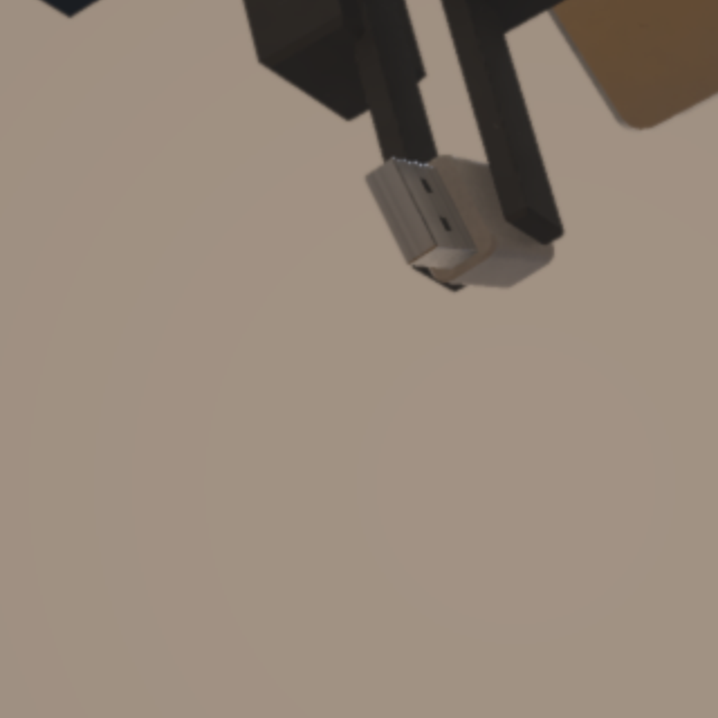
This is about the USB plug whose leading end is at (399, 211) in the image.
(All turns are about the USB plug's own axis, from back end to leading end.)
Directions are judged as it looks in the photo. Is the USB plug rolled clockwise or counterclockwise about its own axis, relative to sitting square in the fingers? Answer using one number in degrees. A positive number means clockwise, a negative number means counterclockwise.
-5
